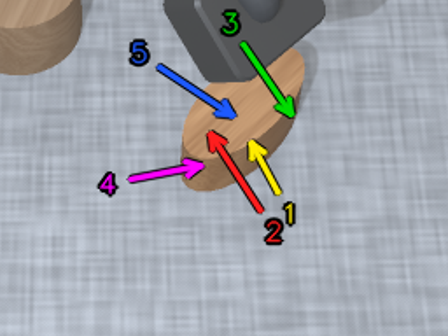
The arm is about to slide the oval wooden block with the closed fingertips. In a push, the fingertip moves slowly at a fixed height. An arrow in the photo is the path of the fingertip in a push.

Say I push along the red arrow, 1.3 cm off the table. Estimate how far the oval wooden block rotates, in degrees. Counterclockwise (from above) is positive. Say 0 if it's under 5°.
-18
